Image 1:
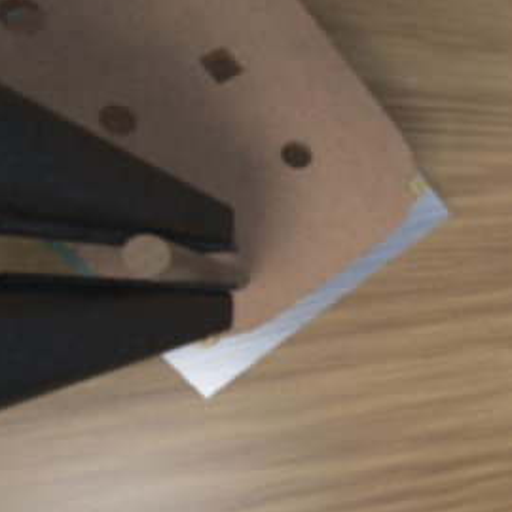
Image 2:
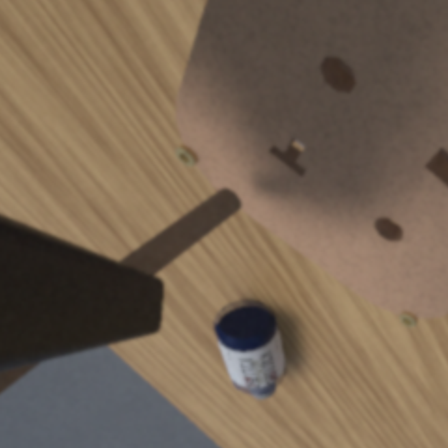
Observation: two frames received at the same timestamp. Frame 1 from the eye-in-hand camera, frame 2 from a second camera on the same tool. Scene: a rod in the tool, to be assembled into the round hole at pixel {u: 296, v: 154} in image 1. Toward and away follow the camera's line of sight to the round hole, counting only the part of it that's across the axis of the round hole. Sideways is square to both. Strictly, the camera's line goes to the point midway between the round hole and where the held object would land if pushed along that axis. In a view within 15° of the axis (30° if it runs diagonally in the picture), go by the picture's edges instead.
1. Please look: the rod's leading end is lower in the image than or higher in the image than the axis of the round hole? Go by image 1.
lower

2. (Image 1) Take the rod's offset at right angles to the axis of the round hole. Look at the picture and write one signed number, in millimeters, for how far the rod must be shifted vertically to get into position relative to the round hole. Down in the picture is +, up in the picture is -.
-29.2 mm

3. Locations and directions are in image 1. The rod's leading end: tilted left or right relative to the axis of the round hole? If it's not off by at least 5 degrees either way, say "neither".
right

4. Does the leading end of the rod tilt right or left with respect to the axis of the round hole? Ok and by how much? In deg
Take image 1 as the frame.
right, 8.6 degrees

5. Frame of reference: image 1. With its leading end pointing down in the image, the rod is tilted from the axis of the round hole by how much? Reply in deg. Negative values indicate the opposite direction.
1.4

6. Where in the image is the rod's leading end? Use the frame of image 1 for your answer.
(236, 279)

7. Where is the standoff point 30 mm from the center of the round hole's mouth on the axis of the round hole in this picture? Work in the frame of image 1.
(304, 121)

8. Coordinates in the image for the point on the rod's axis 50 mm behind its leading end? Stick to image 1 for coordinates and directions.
(158, 258)

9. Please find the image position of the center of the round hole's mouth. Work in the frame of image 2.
(388, 229)

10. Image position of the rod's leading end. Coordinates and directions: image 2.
(230, 199)

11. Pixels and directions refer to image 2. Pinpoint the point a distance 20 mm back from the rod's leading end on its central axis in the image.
(158, 252)

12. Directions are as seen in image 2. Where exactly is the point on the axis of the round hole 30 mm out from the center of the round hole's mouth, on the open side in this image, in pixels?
(316, 337)

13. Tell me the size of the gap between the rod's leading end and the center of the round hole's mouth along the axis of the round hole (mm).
6.8 mm

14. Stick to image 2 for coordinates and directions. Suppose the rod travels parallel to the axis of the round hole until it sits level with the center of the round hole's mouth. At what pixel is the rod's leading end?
(249, 179)

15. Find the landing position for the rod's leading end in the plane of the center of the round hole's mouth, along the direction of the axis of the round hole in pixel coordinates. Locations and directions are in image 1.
(237, 280)
